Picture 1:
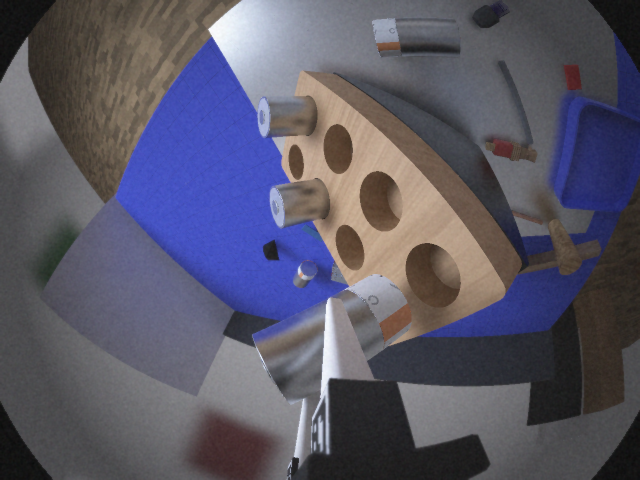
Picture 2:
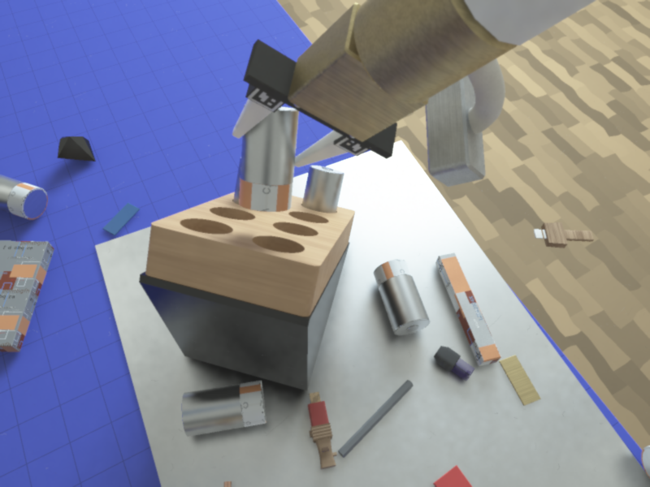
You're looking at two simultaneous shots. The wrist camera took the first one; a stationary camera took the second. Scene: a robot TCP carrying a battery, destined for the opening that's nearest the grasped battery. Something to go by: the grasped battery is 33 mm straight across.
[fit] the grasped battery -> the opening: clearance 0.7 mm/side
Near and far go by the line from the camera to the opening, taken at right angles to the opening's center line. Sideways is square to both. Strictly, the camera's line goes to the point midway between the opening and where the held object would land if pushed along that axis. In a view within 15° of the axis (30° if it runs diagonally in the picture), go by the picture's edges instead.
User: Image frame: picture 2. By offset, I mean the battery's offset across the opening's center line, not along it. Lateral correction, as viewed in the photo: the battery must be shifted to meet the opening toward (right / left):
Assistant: Right
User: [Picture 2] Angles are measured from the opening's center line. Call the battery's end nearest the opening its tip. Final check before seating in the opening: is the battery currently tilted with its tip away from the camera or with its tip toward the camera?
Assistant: It is tilted with its tip 2° away from the camera.
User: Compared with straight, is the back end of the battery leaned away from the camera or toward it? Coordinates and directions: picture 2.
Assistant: Toward the camera
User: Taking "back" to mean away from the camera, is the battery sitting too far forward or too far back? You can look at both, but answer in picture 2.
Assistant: too far back
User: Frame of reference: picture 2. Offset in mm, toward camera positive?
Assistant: -3.1 mm
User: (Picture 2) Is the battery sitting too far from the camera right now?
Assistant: Yes
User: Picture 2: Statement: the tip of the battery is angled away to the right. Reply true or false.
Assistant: true
